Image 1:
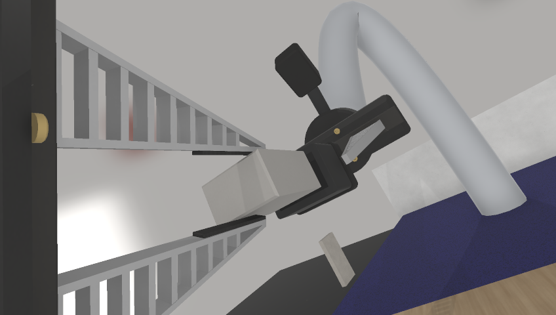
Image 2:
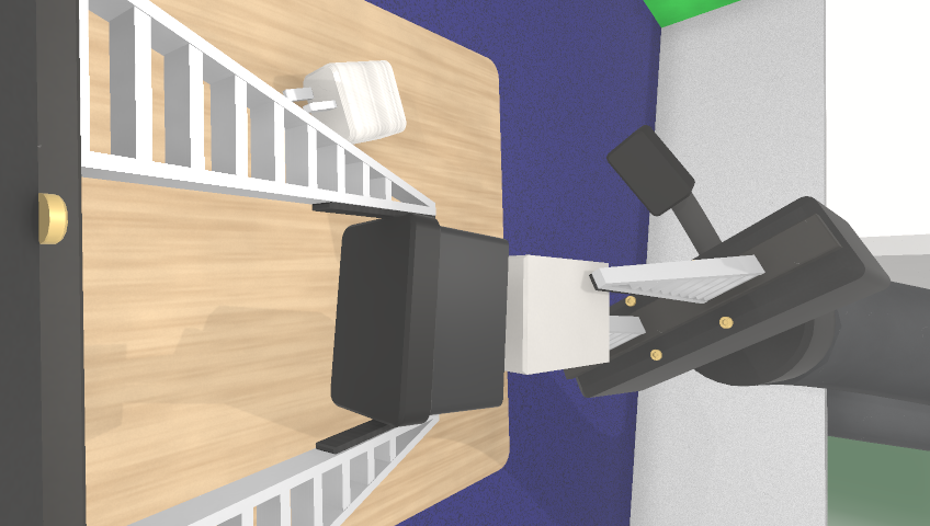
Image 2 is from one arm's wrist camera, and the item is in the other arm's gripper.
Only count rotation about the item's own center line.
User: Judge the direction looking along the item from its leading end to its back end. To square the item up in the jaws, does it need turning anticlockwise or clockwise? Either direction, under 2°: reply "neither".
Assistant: Anticlockwise
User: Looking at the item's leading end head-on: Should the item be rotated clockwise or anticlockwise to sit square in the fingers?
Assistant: Anticlockwise
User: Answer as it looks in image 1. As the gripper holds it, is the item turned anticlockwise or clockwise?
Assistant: Anticlockwise
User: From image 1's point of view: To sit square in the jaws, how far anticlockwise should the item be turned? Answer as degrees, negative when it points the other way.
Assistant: -29
